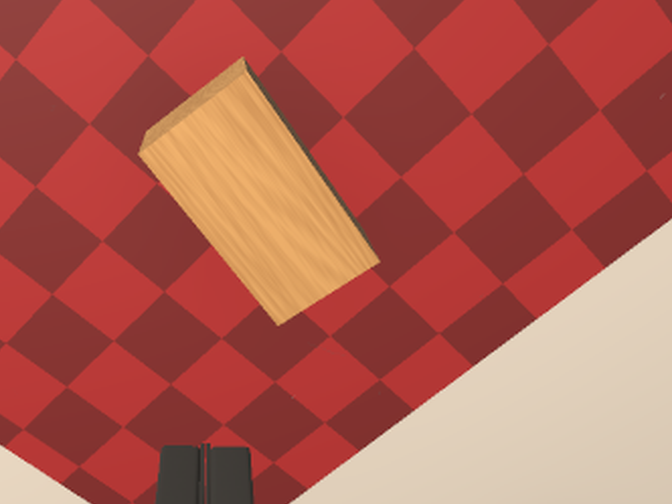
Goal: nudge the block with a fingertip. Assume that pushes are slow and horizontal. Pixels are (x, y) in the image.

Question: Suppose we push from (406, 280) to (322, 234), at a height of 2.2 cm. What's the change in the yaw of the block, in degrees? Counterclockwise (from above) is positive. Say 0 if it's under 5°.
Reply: 0
